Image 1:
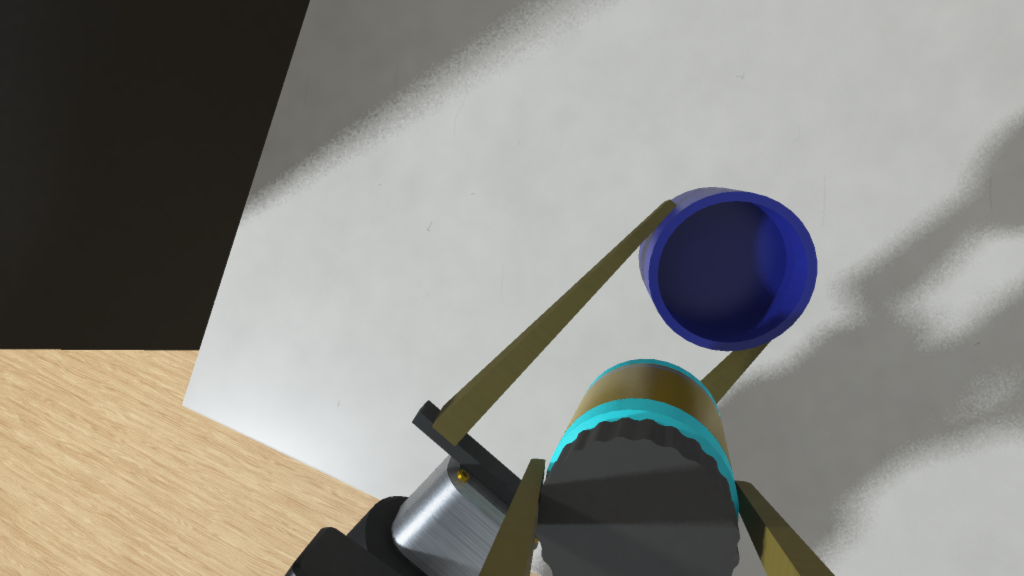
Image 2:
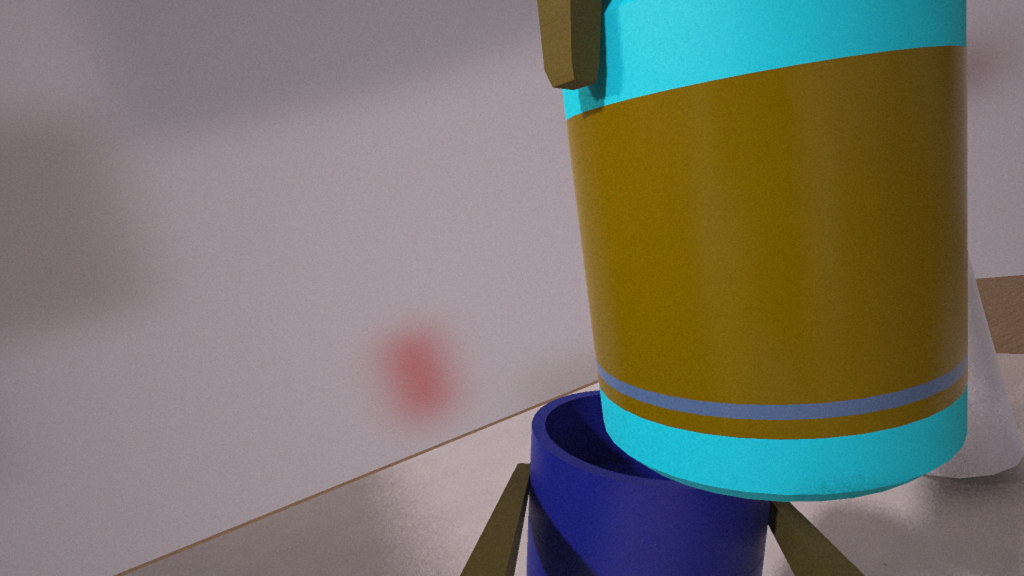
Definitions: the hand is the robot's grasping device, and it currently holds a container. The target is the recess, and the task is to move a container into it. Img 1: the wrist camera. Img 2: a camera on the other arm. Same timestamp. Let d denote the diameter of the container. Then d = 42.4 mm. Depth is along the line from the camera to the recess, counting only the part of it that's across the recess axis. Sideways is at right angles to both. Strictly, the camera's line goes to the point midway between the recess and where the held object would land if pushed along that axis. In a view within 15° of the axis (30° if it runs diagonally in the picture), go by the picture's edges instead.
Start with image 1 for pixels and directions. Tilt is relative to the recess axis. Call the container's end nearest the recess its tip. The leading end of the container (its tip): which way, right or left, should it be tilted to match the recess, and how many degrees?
Left, 5°
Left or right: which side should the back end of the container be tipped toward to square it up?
Right
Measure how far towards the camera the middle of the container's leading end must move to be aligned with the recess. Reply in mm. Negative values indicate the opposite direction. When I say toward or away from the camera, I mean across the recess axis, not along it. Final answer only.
+23.1
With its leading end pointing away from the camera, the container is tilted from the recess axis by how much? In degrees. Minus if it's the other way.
+9
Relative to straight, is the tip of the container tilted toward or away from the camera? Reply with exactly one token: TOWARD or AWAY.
AWAY
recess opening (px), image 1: (731, 273)
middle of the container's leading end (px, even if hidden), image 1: (648, 425)
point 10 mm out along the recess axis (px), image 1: (739, 279)
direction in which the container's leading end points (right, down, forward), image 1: [0.27, -0.11, 0.96]
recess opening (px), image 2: (648, 429)
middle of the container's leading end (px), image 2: (765, 421)
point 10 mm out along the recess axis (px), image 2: (651, 387)
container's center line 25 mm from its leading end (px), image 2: (752, 235)
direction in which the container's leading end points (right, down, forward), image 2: [0.15, 0.97, 0.18]
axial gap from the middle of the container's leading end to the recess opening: 23.4 mm
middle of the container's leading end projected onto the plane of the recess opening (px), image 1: (641, 395)
